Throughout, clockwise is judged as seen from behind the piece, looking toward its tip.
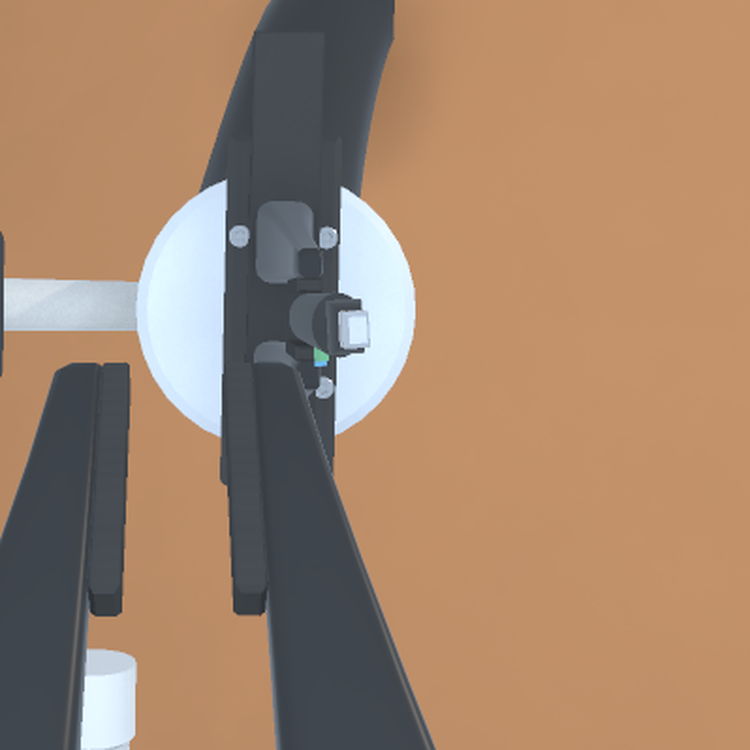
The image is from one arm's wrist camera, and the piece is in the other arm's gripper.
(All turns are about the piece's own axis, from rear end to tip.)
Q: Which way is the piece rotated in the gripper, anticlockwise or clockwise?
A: Clockwise
